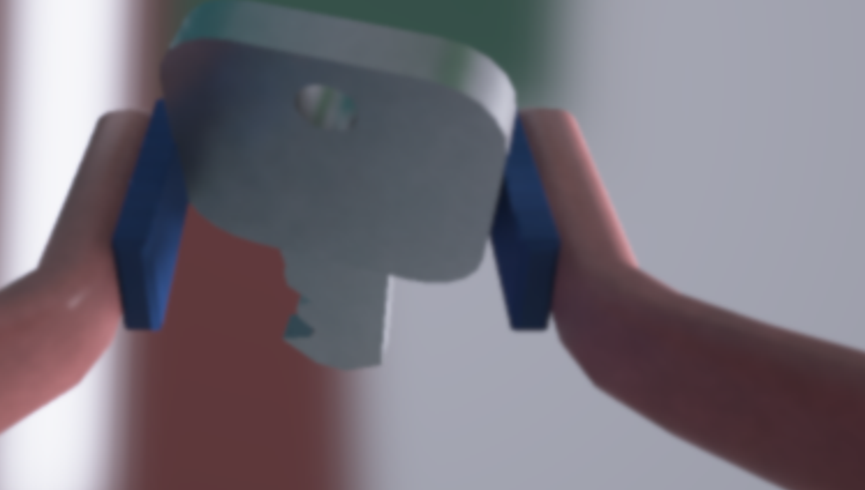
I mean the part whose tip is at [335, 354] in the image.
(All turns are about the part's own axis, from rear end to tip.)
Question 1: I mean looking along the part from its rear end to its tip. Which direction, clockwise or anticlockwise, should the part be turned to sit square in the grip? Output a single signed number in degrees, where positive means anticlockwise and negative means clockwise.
+16
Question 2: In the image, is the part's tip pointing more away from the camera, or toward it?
away
